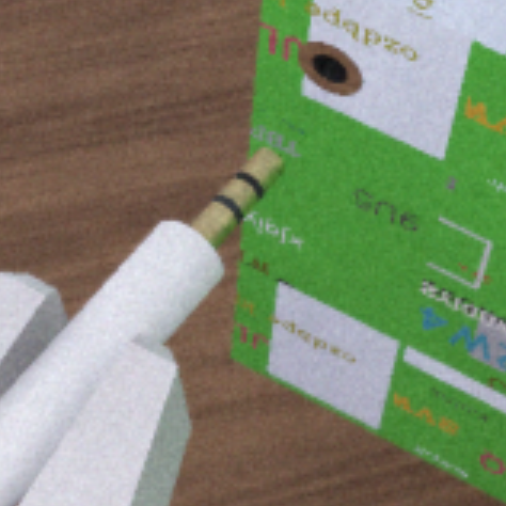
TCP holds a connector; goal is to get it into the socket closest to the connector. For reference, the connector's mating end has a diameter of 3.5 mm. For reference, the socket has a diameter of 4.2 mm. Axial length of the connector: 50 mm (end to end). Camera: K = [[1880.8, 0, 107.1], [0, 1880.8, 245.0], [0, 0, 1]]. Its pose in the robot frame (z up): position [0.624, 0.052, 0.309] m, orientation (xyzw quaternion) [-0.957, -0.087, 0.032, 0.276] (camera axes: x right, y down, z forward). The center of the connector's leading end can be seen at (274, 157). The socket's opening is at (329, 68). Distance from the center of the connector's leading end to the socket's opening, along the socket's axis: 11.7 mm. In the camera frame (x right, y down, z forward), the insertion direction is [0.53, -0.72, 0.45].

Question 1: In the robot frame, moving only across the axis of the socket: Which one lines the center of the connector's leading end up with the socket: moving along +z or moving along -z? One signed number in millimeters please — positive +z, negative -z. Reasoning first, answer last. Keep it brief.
Move right ≈ -0.5 mm, along [0.90, -0.35, -0.28]
Move farther from the camera ≈ -1.5 mm, along [-0.26, 0.10, -0.96]
z: -0.5 × -0.28 + -1.5 × -0.96 = 1.6 mm
So: 1.6

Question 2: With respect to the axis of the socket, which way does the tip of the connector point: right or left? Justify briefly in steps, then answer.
Tip at (274, 157)
30 mm back along its center line: (88, 364)
If it were straight, that would be at (117, 382)
The difference has a component of 34.5 px left
At about 10.68 px/mm, that's 34.5 / 10.68 = 3.2 mm
Its tail end leans asin(3.2 / 30) = 6° that way, so its tip points right
So: Right

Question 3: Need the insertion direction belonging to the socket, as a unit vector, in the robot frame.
[0.36, 0.93, 0.00]

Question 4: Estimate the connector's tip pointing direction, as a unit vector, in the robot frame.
[0.46, 0.89, 0.00]

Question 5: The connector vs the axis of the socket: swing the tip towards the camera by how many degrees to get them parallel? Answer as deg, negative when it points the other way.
-2

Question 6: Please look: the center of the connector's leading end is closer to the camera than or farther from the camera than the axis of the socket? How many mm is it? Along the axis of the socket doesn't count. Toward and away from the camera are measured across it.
1.5 mm farther

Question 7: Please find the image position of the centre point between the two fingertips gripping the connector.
(107, 338)

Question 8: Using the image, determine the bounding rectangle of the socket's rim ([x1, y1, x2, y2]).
[311, 53, 348, 83]

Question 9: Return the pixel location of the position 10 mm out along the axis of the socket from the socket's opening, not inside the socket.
(282, 136)

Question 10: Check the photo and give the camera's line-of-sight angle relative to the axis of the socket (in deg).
55

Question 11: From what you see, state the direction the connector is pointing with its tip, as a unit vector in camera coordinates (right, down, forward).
[0.62, -0.67, 0.41]

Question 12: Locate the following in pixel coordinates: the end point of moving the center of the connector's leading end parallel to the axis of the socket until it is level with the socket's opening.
(329, 78)
